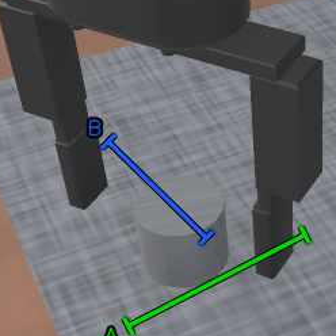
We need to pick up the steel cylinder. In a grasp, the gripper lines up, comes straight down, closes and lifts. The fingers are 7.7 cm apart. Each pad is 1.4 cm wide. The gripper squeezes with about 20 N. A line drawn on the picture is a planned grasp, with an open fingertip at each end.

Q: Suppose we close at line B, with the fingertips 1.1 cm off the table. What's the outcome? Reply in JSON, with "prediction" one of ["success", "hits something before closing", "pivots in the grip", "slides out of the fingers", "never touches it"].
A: {"prediction": "hits something before closing"}
